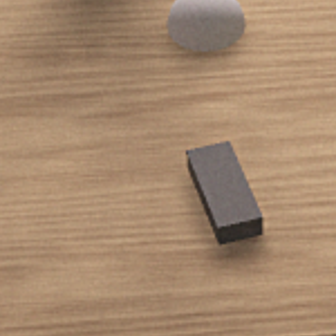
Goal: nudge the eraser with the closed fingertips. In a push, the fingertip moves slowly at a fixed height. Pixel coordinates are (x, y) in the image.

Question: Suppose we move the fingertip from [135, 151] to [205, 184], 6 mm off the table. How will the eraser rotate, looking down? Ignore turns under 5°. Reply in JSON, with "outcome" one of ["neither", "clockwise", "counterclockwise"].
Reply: {"outcome": "clockwise"}
